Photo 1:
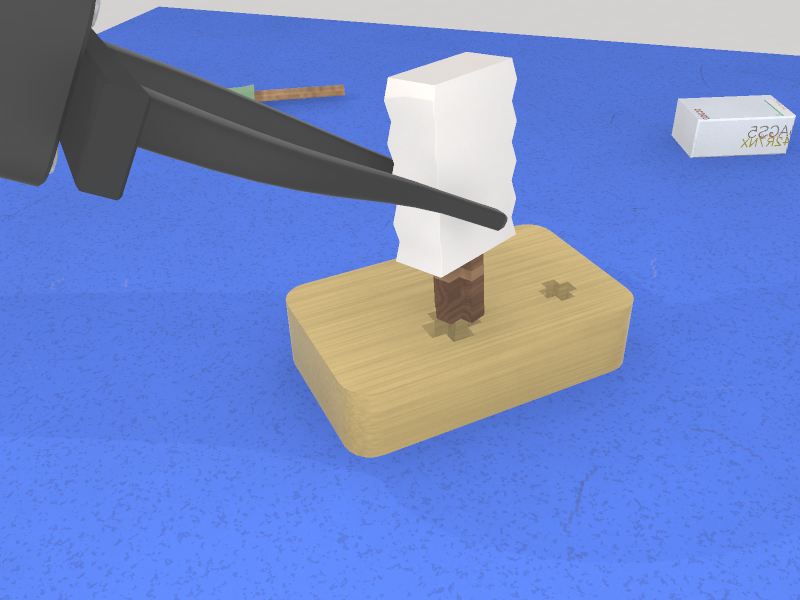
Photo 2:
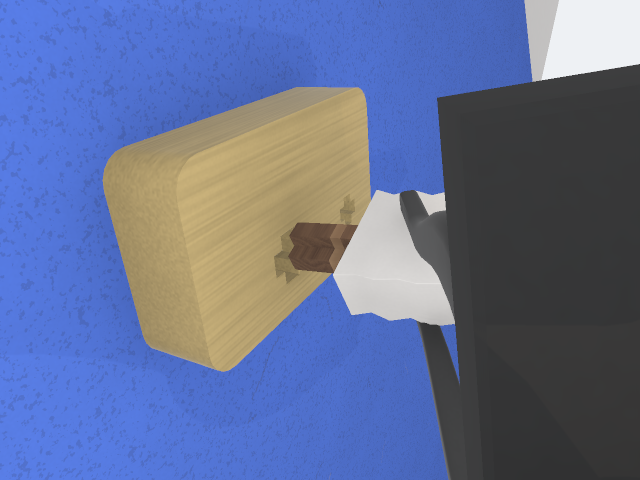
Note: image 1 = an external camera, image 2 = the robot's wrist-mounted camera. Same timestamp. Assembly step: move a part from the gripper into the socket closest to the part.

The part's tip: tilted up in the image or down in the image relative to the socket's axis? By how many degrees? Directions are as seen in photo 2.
5° down

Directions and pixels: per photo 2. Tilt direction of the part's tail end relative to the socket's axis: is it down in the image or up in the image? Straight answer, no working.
Up

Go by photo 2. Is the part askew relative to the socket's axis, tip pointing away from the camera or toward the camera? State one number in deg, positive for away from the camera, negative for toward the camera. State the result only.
3

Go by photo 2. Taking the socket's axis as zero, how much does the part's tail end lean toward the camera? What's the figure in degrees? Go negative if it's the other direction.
3

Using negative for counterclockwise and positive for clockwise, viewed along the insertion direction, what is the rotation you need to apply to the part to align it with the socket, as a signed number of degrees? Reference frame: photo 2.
+21°

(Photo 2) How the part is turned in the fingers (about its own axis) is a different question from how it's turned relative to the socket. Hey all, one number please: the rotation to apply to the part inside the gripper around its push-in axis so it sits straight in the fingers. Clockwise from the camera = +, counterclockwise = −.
21°

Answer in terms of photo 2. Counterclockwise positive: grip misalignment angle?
+21°

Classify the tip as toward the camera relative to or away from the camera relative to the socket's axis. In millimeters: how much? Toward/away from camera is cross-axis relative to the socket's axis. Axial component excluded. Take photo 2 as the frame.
2 mm away

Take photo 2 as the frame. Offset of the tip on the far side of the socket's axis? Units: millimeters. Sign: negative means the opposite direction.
2

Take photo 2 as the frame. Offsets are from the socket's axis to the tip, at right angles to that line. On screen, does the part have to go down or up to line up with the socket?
Down

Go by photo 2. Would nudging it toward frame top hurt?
Yes
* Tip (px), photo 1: (459, 312)
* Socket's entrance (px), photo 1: (450, 323)
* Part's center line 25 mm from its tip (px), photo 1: (456, 224)
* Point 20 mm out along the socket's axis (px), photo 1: (451, 257)
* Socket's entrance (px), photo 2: (290, 256)
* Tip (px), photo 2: (301, 245)
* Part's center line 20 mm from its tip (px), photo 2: (369, 250)
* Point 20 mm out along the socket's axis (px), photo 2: (359, 269)
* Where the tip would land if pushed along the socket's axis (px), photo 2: (297, 245)
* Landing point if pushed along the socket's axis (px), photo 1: (459, 316)

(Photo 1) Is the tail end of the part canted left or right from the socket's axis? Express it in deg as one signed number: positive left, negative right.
3
